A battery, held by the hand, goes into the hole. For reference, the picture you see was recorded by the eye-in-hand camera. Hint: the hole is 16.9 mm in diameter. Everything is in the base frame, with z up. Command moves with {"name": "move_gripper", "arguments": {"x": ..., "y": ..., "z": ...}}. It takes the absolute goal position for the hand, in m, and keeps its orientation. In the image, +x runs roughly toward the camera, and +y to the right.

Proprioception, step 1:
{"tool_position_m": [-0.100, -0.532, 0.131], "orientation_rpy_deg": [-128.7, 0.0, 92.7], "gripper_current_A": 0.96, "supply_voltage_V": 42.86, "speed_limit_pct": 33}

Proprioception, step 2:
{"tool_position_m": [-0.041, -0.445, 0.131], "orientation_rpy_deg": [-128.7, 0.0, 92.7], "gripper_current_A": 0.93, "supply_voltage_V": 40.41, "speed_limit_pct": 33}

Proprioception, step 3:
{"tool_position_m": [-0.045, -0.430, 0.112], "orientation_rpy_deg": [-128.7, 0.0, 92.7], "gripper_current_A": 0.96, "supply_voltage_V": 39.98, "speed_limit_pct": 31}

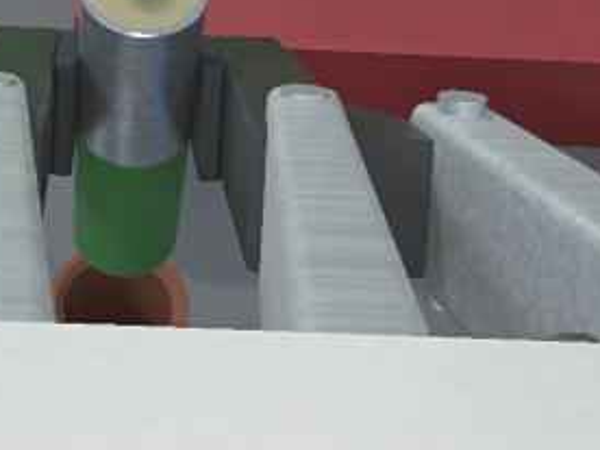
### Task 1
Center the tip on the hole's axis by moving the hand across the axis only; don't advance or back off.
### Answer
{"name": "move_gripper", "arguments": {"x": -0.049, "y": -0.430, "z": 0.112}}
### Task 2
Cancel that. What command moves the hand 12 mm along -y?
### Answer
{"name": "move_gripper", "arguments": {"x": -0.045, "y": -0.442, "z": 0.112}}
